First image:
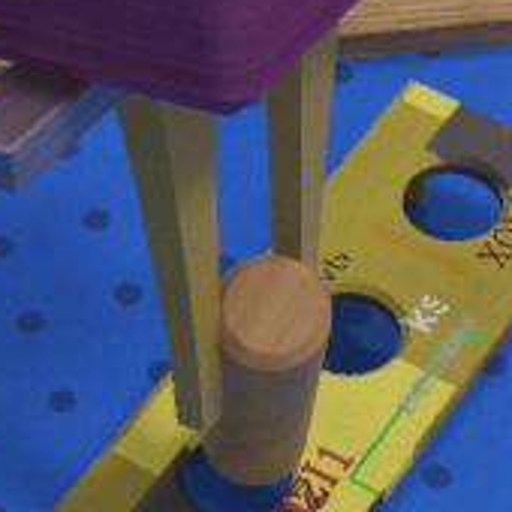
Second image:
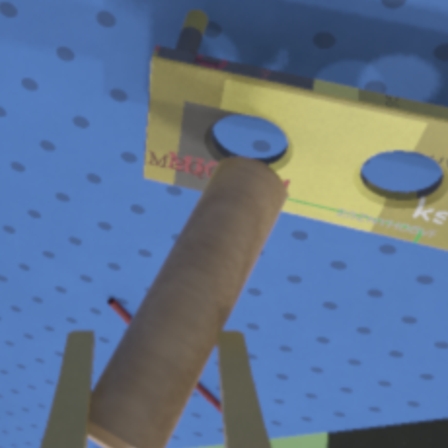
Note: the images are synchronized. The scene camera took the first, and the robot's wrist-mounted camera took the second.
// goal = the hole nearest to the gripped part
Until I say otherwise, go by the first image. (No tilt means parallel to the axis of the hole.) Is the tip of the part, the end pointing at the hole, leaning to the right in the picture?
No
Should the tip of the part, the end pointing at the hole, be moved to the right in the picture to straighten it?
Yes
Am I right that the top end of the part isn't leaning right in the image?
No
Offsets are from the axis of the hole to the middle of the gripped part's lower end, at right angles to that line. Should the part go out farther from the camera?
No
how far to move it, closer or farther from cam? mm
closer, 1.8 mm
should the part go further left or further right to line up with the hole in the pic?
further left
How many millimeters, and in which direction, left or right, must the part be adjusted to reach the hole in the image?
2.5 mm, left
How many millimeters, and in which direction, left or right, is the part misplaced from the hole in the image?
2.5 mm, right
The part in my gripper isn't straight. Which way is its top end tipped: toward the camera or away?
Toward the camera.
